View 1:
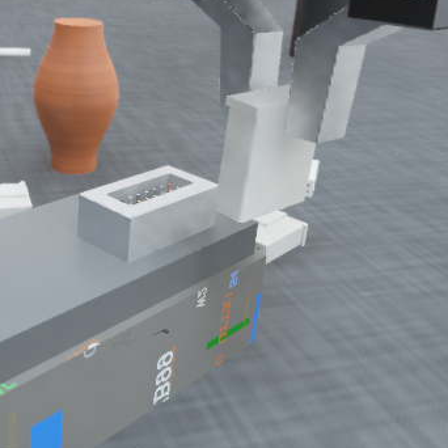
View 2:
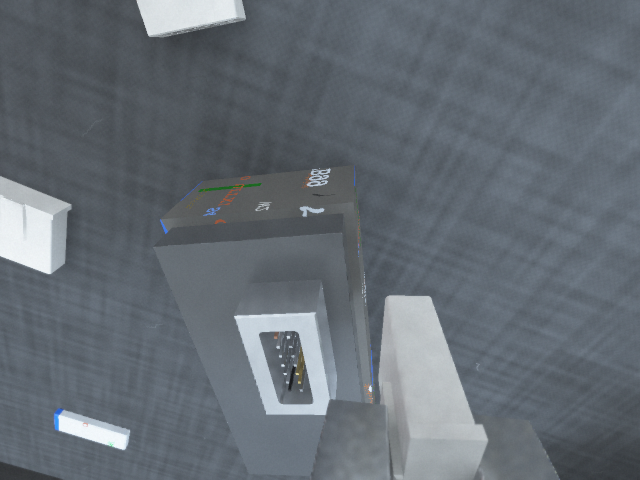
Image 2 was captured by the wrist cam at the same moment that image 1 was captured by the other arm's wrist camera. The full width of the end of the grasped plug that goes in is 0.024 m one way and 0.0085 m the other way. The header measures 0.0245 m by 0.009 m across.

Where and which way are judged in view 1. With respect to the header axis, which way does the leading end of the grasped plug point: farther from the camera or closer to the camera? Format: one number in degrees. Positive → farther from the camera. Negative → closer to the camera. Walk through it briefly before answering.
If it were straight, the grasped plug would be seen about 67° from end-on
It's seen about 65° from end-on
Its back end leans 67 - 65 = 2° closer to the camera, so its leading end points farther from the camera
Answer: 2
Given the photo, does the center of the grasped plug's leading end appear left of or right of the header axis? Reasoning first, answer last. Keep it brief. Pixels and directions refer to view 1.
Leading end at (260, 205), header at (151, 188)
Gap along the axis ≈ 1.7 mm
Pushed straight in, it lands at (259, 212)
Its miss has a component of 109.9 px right
Scale that way ≈ 4.04 px/mm
Offset = 109.9 / 4.04 = 27.2 mm
Answer: Right
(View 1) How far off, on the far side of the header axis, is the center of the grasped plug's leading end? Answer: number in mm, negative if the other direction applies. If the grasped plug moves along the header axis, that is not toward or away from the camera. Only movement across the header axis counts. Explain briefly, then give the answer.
View 1: leading end at (260, 205), header at (151, 188)
View 2: leading end at (402, 341), header at (287, 370)
Let g be the gap along the axis, d the offset away from view 1's camera, and s the offset to the right in view 1
s ≈ 27.2 mm
In view 1 it looks -2.0 mm out along the axis: 0.93 g + 0.38 d - 0.03 s = -2.0
In view 2 it looks 21.6 mm across the axis (right is positive): -0.82 d + 0.58 s = 21.6
Solving: g = 1.6 mm, d = -7.1 mm
Answer: -7.1
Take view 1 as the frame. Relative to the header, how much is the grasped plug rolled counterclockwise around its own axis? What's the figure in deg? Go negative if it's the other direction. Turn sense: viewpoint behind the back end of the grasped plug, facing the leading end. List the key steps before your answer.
Across its leading end, its midline runs from (247, 198) to (273, 212)
Matched to the header, that would run from (245, 199) to (275, 212)
So it's rolled about 6° clockwise
Answer: -6
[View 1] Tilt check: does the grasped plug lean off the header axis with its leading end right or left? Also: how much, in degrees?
2° left
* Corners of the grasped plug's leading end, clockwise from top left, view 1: (212, 209), (278, 188), (305, 201), (239, 224)
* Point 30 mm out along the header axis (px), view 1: (160, 73)
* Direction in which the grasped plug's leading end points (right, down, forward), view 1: [-0.08, 0.91, 0.40]
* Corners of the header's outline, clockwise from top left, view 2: (257, 332), (298, 330), (314, 404), (279, 404)
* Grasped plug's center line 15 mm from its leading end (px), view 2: (416, 407)
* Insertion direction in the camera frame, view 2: [0.10, -0.50, 0.86]
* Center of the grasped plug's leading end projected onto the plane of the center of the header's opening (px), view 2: (401, 334)
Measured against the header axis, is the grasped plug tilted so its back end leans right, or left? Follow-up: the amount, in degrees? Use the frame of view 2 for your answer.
3° right
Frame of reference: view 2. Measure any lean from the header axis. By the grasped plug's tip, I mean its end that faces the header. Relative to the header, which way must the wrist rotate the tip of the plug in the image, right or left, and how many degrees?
Right, 3 degrees
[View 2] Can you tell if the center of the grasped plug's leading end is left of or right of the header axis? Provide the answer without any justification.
Right
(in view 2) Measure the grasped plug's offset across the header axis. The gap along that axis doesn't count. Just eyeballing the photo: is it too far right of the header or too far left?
It's too far right.
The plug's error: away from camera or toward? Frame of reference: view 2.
Toward the camera.
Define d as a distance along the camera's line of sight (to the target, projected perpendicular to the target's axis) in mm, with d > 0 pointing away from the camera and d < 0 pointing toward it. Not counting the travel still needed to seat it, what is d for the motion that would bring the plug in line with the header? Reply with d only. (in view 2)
13.9
